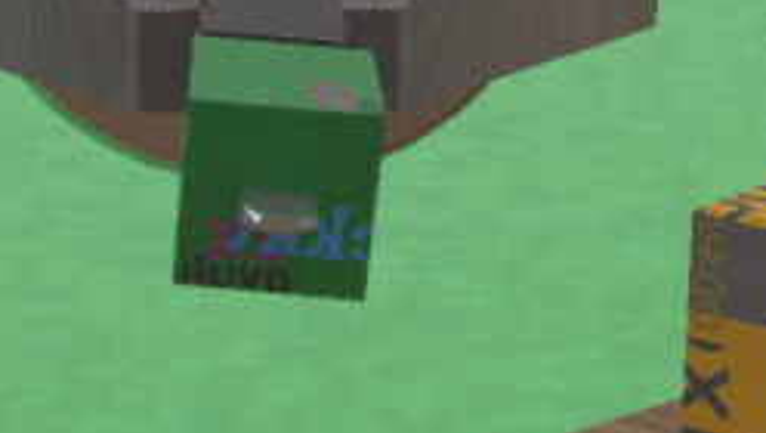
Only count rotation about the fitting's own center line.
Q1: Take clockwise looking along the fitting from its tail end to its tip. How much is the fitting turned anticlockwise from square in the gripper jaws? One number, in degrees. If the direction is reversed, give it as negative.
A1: 5
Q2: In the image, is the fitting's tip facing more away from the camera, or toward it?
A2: toward
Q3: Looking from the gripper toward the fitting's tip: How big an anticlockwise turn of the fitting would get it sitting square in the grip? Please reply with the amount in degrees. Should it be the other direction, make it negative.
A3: -5
